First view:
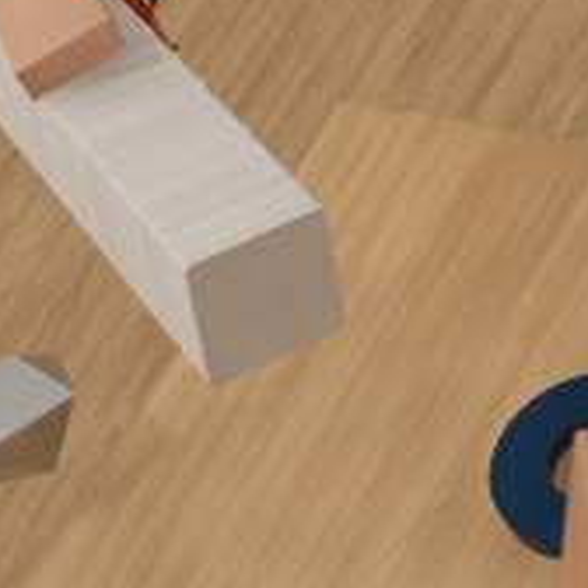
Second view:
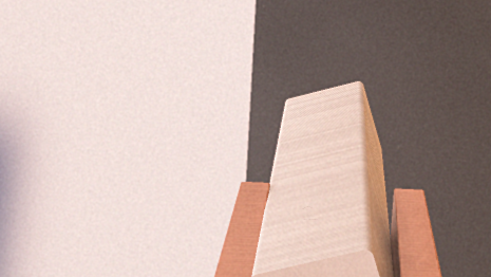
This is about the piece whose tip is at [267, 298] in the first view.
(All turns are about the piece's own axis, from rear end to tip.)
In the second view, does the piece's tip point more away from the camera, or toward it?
away
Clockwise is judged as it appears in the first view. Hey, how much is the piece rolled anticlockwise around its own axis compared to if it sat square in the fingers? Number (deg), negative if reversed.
-17.4
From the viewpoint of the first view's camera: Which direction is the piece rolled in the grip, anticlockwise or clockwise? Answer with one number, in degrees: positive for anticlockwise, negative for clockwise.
-17.4
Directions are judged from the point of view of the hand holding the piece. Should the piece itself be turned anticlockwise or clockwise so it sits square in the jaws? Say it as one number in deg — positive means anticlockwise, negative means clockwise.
-17.4
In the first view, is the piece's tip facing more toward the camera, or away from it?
toward
